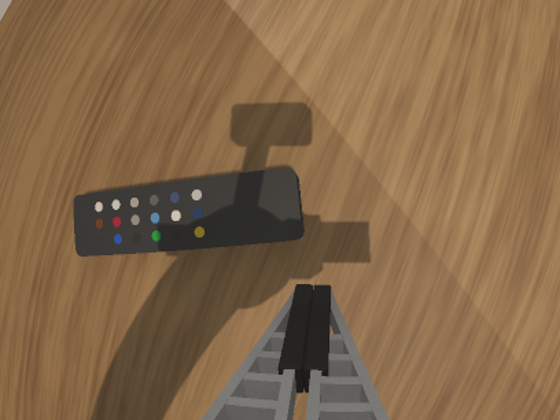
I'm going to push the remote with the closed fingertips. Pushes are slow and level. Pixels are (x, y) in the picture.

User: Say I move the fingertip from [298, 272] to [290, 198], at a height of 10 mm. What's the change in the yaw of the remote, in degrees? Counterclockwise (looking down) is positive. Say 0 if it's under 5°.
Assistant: 15
